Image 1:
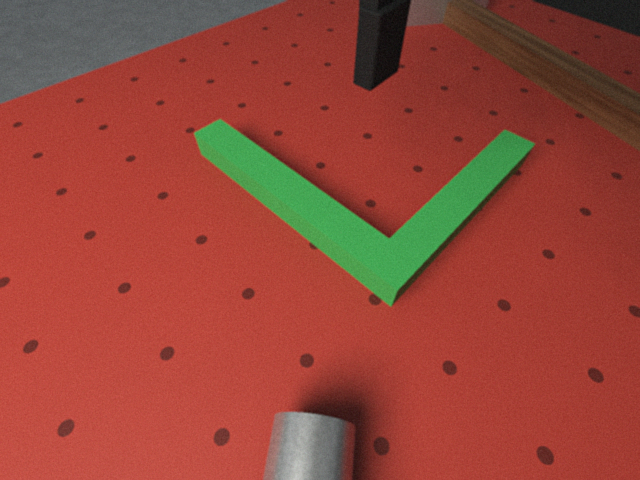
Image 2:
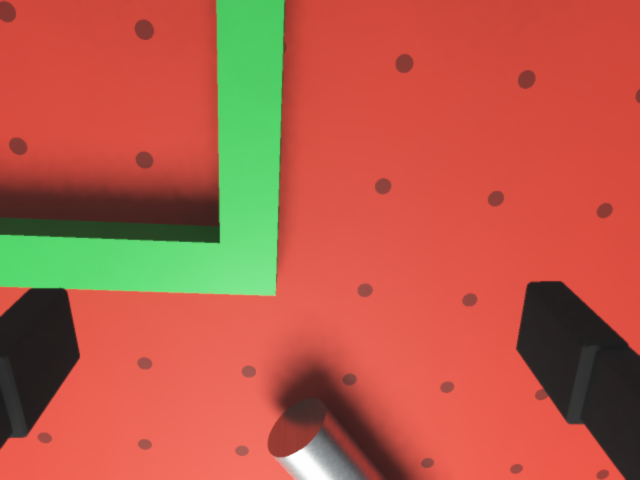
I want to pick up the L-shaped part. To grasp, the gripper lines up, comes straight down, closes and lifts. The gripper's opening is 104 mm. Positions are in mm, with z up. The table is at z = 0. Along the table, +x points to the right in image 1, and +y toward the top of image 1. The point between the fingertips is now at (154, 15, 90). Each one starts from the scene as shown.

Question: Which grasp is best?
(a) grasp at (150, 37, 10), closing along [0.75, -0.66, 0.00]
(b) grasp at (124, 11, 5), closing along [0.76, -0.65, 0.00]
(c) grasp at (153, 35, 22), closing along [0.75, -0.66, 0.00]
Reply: (a)
